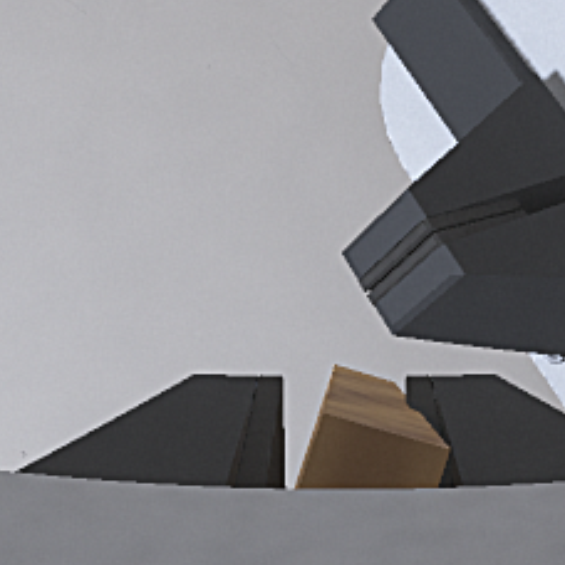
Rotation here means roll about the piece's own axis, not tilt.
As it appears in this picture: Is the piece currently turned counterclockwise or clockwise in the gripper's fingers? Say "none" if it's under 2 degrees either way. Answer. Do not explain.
clockwise
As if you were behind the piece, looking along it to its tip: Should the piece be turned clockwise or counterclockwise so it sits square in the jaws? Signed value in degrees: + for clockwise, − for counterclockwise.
-17
